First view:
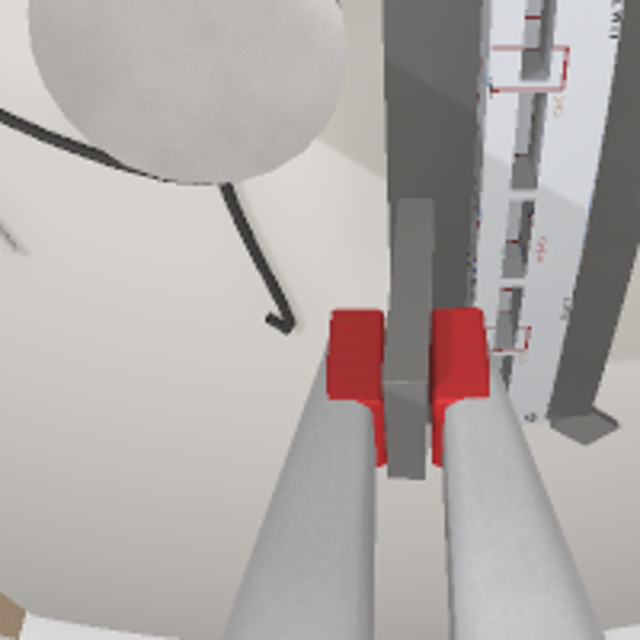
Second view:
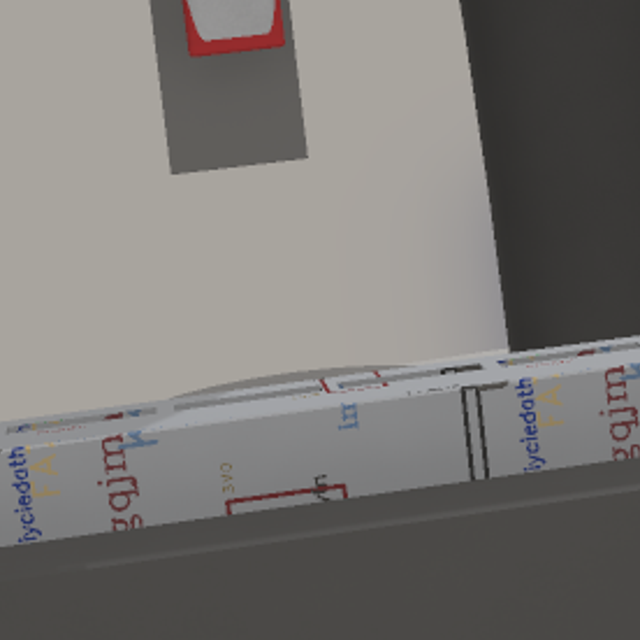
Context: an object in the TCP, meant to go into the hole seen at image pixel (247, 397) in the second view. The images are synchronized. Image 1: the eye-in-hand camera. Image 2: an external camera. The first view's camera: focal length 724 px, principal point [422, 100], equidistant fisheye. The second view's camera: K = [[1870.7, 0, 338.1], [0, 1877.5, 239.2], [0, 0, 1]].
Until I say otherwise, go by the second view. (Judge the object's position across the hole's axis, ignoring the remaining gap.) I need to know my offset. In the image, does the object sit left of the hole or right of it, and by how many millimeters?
Right of it, 4 mm
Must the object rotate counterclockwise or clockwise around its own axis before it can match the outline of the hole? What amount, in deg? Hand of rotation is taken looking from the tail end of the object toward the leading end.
0°
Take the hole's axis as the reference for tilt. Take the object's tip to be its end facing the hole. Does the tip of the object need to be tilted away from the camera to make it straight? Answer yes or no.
yes
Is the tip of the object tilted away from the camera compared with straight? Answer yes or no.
no
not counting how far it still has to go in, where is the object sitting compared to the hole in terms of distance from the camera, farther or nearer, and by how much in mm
farther, 27 mm
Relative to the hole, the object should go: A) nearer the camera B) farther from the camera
A
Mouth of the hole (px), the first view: [528, 144]
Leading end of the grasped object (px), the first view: [416, 255]
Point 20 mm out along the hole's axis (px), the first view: [541, 199]
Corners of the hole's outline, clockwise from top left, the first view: [518, 93], [547, 93], [536, 190], [510, 190]
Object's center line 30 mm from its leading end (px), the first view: [408, 392]
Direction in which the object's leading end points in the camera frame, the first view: [0.03, -0.53, 0.85]
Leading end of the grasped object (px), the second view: [239, 166]
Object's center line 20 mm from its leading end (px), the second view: [226, 65]
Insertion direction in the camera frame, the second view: [0.12, 0.99, 0.10]
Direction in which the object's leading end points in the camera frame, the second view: [0.12, 0.99, 0.05]
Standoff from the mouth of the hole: 0.041 m
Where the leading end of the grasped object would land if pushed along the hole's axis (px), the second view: [264, 371]
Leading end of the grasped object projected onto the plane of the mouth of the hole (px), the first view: [413, 127]
